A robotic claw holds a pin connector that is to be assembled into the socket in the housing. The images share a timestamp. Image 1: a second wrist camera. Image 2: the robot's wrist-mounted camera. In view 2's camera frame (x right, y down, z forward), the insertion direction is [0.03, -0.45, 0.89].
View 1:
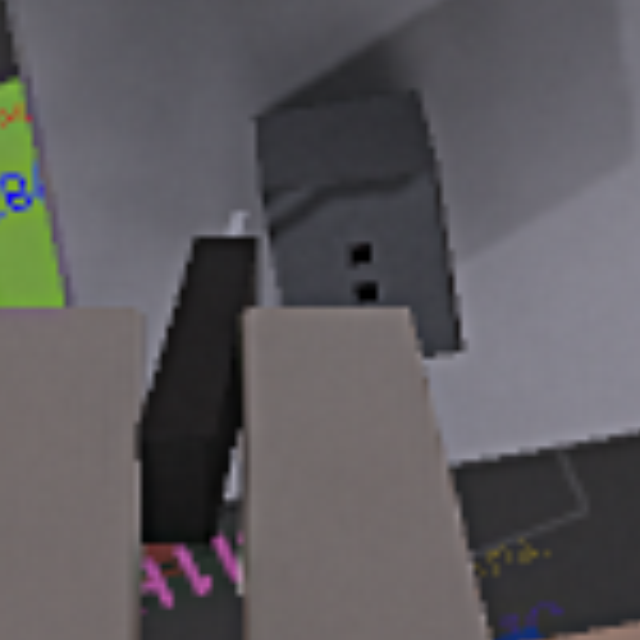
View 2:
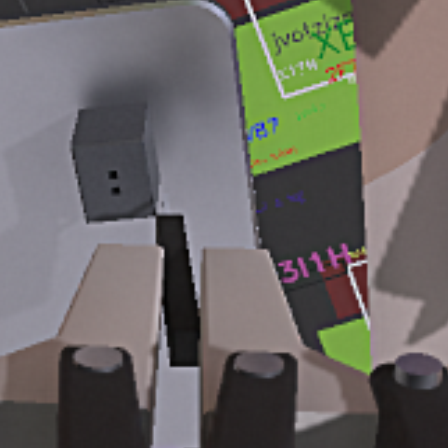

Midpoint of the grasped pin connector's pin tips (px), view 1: (240, 236)
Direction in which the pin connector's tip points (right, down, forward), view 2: [-0.09, -0.48, 0.87]
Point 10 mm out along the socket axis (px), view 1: (376, 351)
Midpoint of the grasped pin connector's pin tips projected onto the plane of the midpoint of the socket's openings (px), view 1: (239, 234)
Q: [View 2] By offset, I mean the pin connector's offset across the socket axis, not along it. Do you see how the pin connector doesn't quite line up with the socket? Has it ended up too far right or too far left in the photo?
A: It's ended up too far right.
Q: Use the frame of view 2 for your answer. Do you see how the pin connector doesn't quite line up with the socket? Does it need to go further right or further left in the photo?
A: It needs to go further left.
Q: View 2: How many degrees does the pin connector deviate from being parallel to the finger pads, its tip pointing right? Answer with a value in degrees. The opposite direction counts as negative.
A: -7
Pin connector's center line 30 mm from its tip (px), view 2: (184, 342)
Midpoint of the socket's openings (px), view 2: (113, 183)
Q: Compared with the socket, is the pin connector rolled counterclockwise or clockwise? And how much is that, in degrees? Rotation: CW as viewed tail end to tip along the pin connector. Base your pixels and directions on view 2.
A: Can't tell exactly from this view: somewhere between 24° clockwise and 6° counterclockwise. A closer look or another angle would help.
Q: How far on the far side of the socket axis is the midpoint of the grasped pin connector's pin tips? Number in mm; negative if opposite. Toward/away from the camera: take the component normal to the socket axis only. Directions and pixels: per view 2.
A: 2.0
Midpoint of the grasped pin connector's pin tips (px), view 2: (164, 202)
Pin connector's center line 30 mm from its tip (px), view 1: (177, 480)
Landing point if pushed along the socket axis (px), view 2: (164, 201)
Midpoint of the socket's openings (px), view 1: (364, 274)
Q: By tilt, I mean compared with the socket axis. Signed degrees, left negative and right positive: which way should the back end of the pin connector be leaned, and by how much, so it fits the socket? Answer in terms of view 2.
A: -7°
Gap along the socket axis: 0.2 mm
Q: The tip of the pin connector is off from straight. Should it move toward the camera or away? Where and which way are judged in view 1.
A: toward
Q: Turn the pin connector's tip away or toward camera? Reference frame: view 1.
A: toward
